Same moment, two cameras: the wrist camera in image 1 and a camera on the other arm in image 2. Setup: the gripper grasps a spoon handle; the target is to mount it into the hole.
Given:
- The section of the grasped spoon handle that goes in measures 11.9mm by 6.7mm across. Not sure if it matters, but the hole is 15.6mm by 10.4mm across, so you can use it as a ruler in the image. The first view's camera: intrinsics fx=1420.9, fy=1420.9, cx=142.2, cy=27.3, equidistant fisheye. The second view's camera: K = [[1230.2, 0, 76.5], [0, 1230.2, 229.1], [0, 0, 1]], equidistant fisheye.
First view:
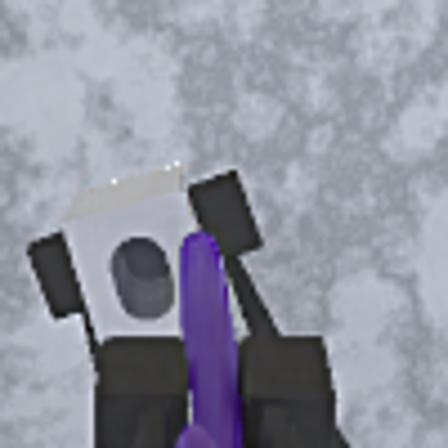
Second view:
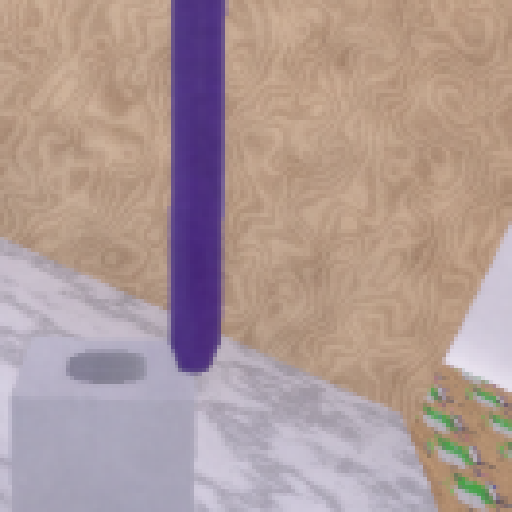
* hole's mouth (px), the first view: [143, 279]
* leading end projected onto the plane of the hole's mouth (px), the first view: [202, 259]
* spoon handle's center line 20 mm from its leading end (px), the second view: [196, 212]
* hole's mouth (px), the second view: [107, 366]
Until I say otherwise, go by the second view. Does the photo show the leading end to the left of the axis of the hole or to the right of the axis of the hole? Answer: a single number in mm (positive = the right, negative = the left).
11.2
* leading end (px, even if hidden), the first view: [202, 259]
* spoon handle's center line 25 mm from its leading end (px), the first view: [205, 289]
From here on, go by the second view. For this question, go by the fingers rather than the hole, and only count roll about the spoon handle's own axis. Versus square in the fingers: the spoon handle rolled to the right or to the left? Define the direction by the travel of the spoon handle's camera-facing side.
right
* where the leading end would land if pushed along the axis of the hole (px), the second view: [194, 366]
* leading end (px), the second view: [194, 365]
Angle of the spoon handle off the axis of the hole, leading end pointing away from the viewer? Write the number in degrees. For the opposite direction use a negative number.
0
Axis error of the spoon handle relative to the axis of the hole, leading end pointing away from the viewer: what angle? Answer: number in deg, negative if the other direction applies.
0
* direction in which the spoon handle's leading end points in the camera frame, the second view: [0.00, 0.98, 0.17]
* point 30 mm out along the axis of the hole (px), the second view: [109, 133]
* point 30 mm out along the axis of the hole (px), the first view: [139, 317]
